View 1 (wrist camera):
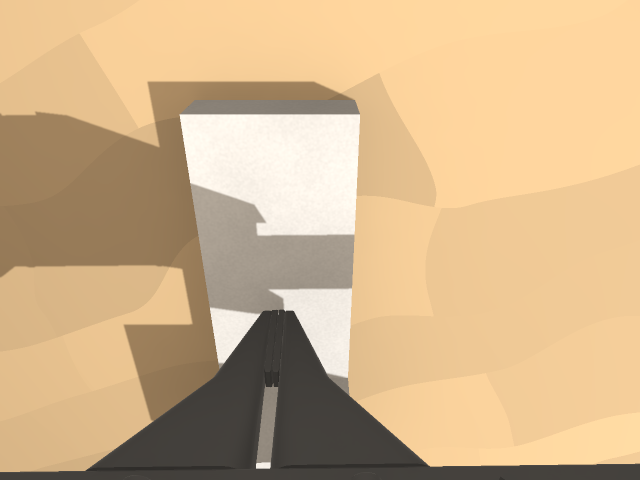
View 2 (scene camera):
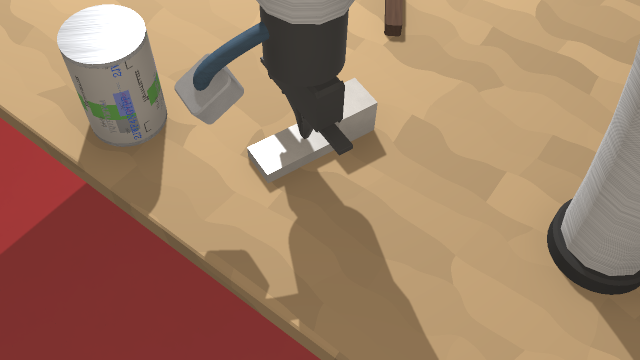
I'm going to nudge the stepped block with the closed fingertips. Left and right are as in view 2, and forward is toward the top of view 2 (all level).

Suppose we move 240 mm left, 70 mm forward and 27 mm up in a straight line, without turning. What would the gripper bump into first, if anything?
The can
